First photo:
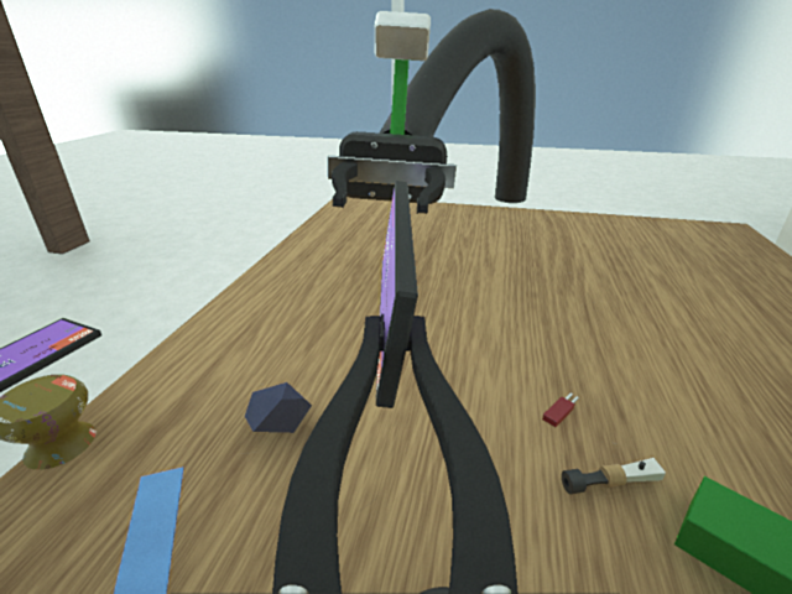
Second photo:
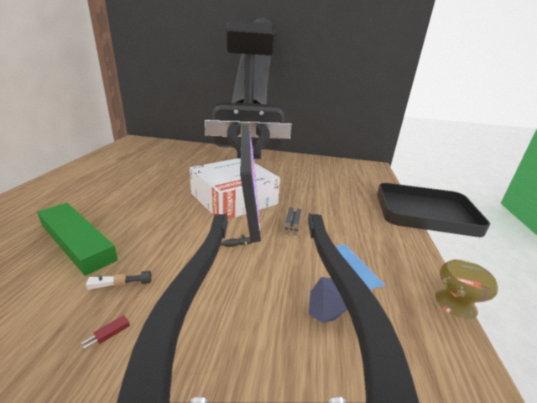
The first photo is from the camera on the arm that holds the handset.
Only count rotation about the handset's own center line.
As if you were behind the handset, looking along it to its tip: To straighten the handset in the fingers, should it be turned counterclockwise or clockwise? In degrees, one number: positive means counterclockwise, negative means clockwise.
9
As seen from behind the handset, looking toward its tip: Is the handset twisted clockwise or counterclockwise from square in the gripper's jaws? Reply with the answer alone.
clockwise
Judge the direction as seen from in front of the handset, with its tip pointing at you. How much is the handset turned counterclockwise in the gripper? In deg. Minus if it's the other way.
9
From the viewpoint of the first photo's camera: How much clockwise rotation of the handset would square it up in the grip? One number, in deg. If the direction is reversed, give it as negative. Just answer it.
-9
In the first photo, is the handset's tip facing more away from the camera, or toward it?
away
